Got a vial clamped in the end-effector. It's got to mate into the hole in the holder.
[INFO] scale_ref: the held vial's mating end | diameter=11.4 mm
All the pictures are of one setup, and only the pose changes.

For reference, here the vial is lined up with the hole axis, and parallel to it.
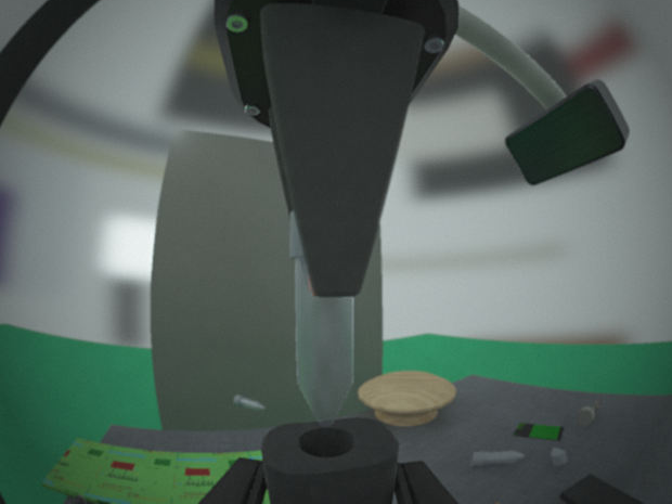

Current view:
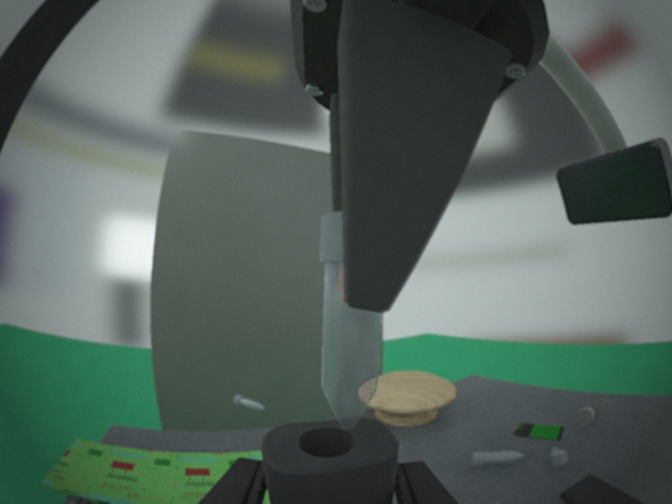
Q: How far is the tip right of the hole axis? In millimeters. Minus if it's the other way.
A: 4.6

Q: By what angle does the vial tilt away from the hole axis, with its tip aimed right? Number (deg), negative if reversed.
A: -2

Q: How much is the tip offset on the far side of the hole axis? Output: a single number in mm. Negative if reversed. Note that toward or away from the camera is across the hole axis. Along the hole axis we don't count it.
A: 0.2

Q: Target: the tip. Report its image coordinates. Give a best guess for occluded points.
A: [347, 426]

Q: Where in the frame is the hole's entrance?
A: [326, 441]

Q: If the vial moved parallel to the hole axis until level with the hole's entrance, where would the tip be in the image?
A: [347, 440]

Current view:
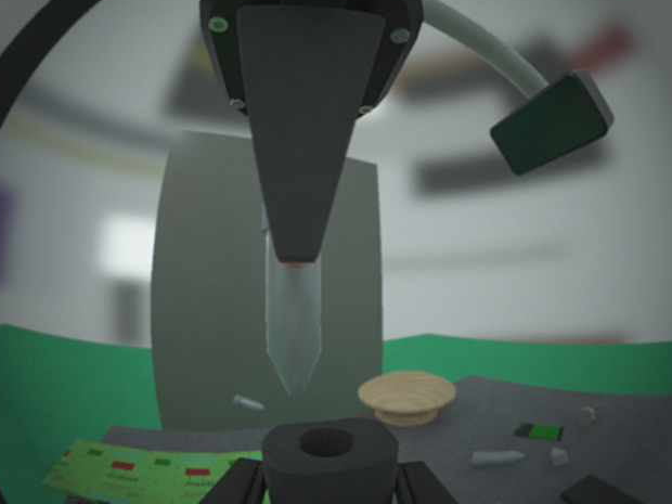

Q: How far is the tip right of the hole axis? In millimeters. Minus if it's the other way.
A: -6.3

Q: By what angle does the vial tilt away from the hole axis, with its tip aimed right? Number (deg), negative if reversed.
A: 0

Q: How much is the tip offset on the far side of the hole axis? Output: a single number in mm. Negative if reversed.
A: 3.3

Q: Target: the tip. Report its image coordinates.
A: [295, 394]

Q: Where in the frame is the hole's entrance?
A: [326, 441]

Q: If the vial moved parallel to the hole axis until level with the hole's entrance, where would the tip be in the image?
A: [298, 434]

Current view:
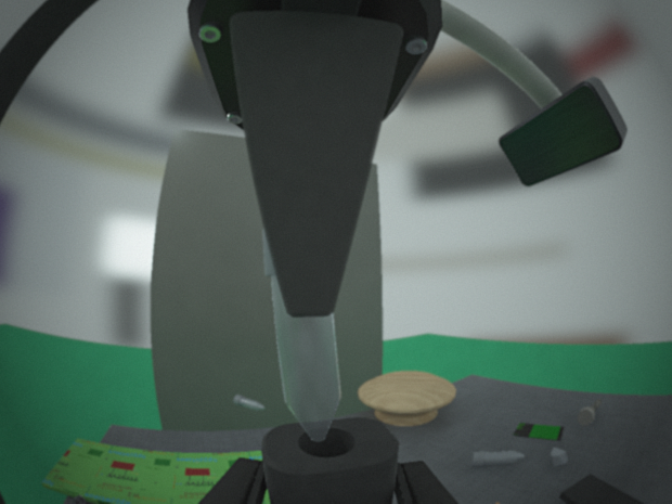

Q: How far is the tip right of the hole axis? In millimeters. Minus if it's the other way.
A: -1.7

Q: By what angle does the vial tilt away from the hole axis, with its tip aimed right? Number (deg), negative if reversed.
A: 5

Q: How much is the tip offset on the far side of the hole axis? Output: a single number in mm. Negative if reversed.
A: -1.8

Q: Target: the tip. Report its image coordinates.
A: [318, 438]

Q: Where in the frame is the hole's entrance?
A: [326, 441]

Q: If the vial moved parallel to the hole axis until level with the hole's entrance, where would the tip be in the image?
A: [318, 445]

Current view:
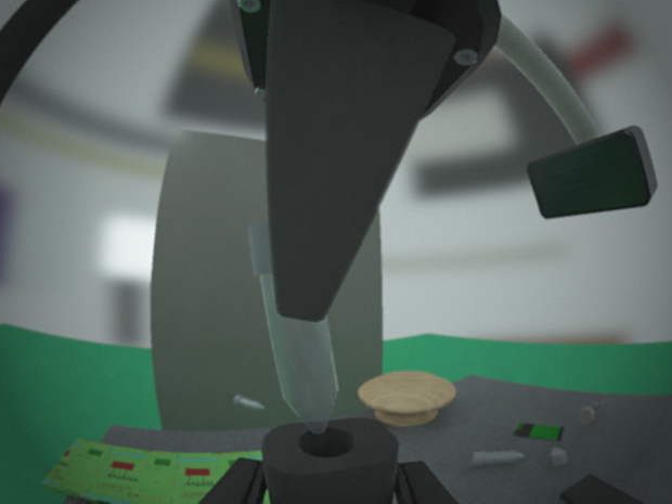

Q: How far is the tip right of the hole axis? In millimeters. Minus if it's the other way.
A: -1.6

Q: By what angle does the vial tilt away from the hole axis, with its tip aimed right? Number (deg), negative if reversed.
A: 8

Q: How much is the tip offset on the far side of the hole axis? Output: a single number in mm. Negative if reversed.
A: 0.3

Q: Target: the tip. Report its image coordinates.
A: [318, 430]

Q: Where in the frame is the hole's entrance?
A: [326, 441]

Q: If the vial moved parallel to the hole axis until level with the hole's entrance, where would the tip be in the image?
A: [319, 441]

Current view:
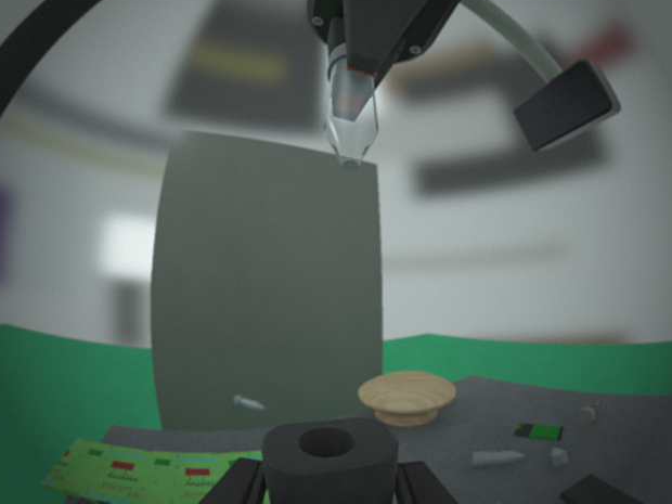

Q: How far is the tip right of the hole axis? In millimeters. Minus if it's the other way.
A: 5.1

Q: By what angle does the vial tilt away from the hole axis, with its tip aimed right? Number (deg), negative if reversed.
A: -3

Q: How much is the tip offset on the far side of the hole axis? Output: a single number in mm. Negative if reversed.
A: -7.9

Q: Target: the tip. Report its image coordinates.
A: [350, 165]

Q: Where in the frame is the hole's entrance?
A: [326, 441]

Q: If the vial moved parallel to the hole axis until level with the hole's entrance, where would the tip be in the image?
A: [351, 462]

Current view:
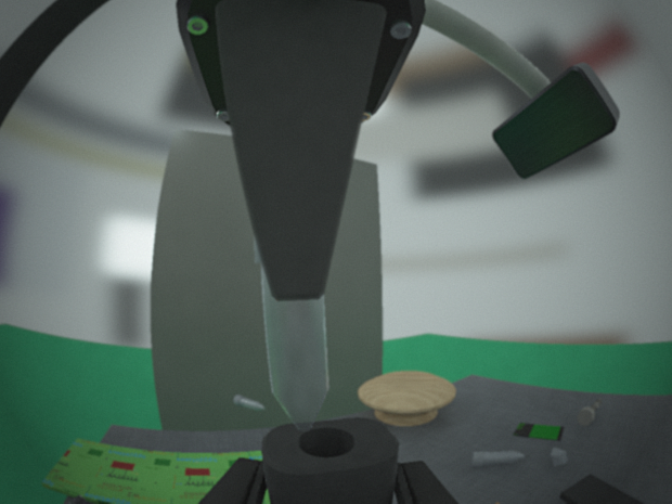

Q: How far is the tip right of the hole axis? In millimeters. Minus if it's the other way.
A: -4.7

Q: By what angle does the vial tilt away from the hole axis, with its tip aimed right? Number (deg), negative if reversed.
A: 2

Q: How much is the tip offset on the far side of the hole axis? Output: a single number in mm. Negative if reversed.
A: -0.6

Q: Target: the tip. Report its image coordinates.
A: [304, 427]

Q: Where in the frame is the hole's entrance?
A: [326, 441]

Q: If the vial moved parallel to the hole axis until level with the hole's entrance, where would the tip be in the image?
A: [305, 443]

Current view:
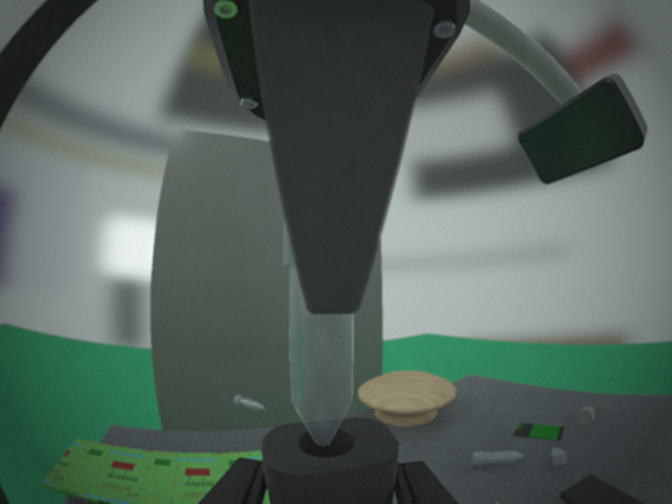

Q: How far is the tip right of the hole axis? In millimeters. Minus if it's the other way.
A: -0.8

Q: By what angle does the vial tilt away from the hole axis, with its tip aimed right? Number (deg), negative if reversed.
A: -1

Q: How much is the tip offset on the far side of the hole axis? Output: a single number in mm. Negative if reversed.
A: -5.0

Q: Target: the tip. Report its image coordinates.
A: [322, 442]

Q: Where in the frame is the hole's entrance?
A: [326, 441]

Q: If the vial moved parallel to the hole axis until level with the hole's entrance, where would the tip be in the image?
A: [323, 454]
